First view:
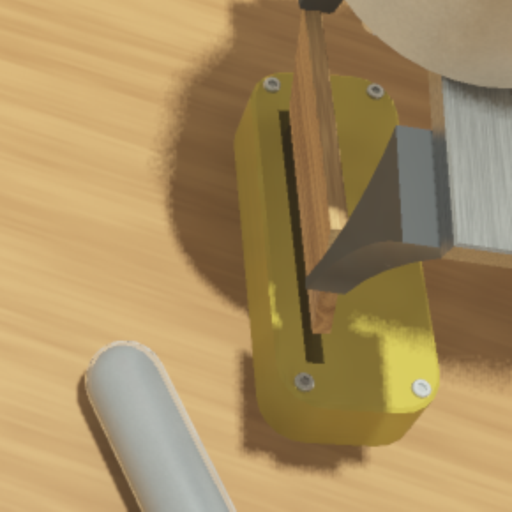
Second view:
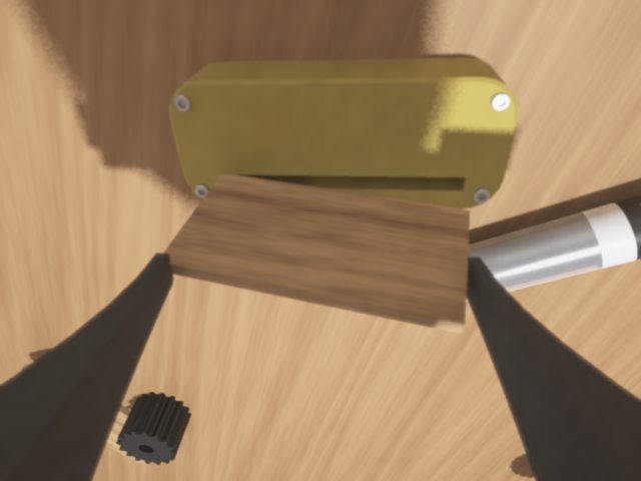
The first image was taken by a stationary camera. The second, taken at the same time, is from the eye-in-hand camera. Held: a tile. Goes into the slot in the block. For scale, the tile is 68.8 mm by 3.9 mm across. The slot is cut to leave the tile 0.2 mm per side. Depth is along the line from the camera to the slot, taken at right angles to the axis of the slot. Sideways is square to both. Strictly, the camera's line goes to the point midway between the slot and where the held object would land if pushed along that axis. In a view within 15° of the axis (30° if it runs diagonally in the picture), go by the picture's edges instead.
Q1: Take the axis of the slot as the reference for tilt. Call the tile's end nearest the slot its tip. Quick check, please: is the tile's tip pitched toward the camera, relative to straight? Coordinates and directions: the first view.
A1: Yes

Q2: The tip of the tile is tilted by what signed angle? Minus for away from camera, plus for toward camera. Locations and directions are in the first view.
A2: +5°

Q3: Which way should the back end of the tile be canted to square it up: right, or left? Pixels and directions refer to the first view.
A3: It should be canted right.

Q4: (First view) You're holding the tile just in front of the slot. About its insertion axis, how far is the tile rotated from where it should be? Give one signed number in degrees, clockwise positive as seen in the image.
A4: +3°

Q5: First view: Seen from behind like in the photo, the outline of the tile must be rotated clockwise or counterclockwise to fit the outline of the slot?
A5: counterclockwise

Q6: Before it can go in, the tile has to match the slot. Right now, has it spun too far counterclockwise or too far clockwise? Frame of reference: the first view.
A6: clockwise
